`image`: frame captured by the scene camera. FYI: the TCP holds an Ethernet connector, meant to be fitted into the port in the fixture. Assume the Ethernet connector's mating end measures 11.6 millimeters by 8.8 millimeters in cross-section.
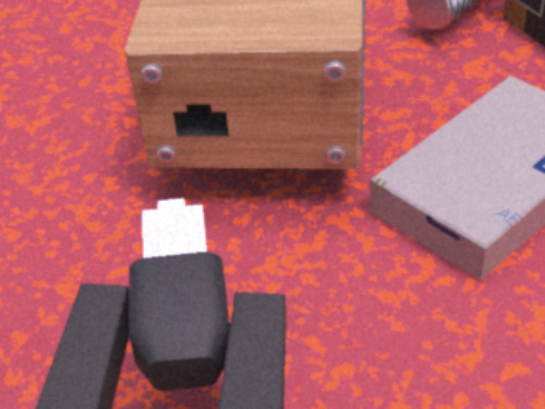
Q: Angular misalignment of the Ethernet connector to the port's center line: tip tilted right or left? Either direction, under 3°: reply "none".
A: Left
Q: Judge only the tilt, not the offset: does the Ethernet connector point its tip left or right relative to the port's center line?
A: Left
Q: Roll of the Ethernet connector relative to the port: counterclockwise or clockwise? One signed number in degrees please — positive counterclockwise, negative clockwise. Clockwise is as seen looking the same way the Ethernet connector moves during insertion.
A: -2
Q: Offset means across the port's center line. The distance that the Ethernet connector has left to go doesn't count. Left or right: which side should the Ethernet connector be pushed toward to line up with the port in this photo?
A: right
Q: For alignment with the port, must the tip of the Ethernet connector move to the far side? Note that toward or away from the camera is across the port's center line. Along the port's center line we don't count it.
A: Yes
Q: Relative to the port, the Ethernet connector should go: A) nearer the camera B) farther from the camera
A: B
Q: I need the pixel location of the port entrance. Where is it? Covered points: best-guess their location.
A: (201, 124)
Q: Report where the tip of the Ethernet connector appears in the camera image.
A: (173, 218)
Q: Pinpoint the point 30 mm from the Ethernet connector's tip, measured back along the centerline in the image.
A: (181, 343)
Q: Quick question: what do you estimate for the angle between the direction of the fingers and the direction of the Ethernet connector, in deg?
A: 12°
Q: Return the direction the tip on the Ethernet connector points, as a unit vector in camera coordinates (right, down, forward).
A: [-0.06, -0.70, 0.71]
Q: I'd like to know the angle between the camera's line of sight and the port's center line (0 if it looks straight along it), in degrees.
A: 40°
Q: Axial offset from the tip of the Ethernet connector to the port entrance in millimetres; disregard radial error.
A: 35.0 mm
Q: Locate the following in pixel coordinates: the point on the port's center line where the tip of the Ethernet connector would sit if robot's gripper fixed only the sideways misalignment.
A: (177, 234)
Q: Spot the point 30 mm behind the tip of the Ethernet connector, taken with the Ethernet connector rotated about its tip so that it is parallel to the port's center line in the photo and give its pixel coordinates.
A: (146, 341)
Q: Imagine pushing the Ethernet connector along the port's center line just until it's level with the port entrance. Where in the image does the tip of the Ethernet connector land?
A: (198, 108)
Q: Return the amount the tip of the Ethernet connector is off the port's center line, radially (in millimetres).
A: 4.6 mm
